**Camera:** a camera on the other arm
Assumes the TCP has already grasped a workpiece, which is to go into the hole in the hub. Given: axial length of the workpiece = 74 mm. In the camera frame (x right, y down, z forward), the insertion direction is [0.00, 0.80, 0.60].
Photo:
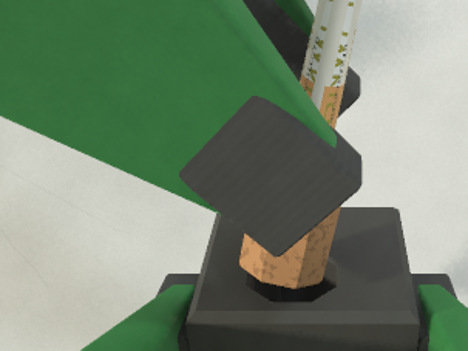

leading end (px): [281, 268]
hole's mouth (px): [293, 273]
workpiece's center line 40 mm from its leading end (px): [327, 60]
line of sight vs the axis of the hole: 54.3°
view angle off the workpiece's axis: 65.1°
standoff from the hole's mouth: 4 mm
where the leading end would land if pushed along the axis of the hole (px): [282, 284]
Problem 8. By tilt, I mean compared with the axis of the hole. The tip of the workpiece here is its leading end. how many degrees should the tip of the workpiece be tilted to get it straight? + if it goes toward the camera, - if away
-9.7°
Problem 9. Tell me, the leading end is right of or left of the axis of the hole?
left
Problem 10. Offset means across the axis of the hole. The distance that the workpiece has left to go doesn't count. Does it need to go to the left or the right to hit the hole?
right
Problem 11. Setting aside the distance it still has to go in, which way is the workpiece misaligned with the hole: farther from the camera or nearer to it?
Nearer
